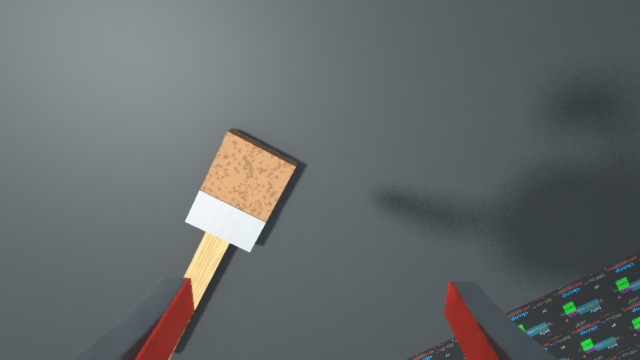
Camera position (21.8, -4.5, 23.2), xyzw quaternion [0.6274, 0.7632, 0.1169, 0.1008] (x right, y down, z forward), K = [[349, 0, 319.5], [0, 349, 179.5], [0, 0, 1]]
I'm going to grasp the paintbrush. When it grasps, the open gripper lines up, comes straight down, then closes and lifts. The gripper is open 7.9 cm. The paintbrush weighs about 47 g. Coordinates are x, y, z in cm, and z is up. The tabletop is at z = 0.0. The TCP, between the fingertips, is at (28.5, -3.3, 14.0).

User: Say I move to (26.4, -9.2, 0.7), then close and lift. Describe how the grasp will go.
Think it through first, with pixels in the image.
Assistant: Open fingertips: (176, 125) and (299, 127)
Their height above the table: 0.7 cm
Way in: clear.
The fingers overlap it by 0.5 cm from their tips.
They only catch its edge, so the first finger pushes it aside.
Answer: A finger catches its edge, and pushes it aside.

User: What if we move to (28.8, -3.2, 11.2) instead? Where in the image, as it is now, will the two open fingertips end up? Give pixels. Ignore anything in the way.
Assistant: (218, 257) and (420, 260)

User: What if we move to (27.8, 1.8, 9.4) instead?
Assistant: (345, 235) and (526, 238)

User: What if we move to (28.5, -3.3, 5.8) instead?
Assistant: (246, 200) and (394, 202)
